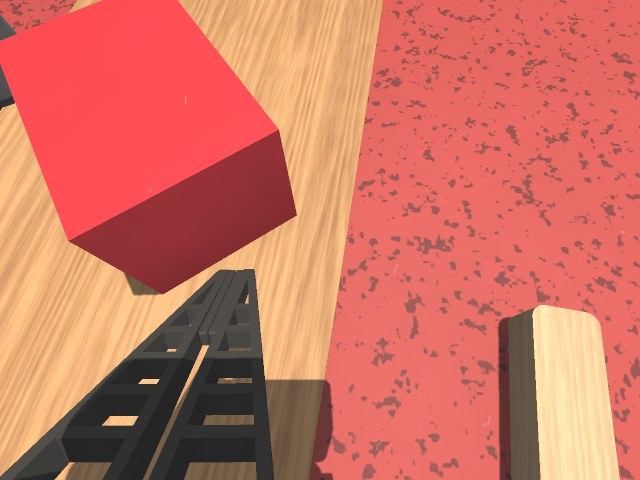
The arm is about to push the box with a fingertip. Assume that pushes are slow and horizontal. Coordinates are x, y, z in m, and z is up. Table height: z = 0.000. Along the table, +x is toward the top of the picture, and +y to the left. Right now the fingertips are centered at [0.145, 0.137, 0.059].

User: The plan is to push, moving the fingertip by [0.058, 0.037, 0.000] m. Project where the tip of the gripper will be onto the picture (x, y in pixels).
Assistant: [160, 138]

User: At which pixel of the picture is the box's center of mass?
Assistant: [161, 138]

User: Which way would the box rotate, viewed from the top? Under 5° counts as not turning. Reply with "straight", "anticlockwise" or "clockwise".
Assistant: straight

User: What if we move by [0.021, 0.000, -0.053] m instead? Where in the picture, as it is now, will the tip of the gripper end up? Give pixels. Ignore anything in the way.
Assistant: [268, 267]

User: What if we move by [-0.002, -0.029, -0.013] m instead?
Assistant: [325, 289]

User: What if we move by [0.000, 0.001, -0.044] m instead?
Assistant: [260, 305]
